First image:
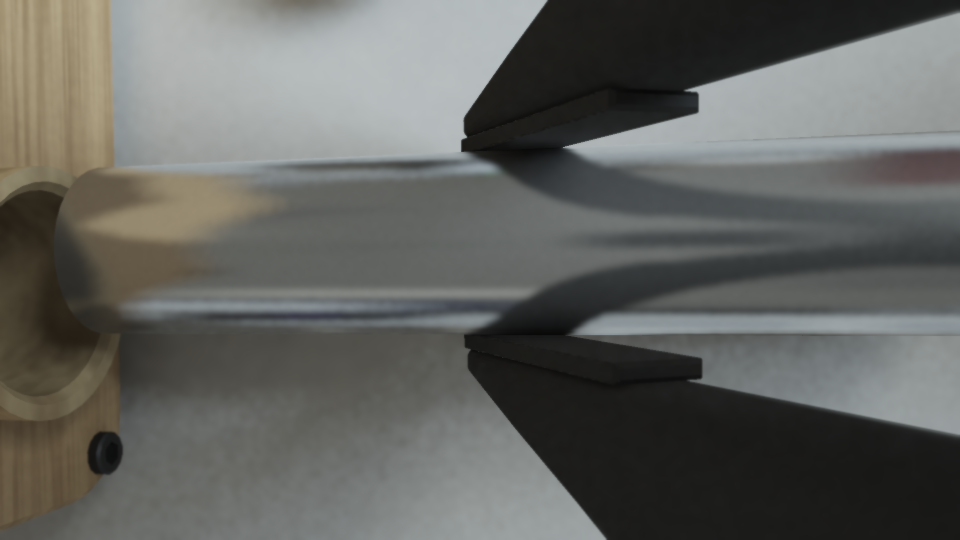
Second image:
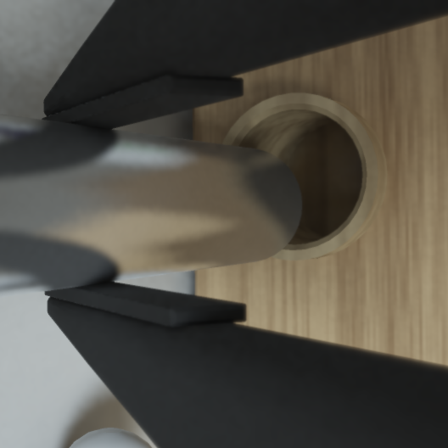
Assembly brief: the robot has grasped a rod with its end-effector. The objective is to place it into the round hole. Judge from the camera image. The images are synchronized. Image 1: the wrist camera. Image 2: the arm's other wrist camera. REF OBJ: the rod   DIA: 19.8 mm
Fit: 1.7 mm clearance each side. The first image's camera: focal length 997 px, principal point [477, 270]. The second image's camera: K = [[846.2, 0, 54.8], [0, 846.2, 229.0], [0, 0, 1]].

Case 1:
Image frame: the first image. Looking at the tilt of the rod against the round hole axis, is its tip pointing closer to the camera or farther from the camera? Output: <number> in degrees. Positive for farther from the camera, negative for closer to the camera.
0
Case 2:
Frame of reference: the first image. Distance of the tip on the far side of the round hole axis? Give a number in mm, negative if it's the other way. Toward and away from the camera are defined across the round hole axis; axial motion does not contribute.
7.2
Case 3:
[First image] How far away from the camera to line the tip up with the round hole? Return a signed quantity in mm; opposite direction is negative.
-7.2
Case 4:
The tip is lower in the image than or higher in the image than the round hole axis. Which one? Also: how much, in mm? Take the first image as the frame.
4.8 mm higher
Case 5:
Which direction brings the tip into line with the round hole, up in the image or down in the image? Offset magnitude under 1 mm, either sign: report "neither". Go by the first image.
down
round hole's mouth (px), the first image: [51, 292]
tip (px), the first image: [108, 250]
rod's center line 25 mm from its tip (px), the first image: [302, 246]
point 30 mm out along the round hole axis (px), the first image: [297, 290]
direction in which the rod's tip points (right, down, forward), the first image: [-0.97, 0.01, 0.24]
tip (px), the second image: [246, 205]
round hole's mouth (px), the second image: [291, 177]
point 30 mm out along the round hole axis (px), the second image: [216, 171]
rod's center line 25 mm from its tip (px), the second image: [179, 205]
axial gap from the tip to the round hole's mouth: 2.5 mm
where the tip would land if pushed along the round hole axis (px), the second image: [251, 205]
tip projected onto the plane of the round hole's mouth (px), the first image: [89, 251]
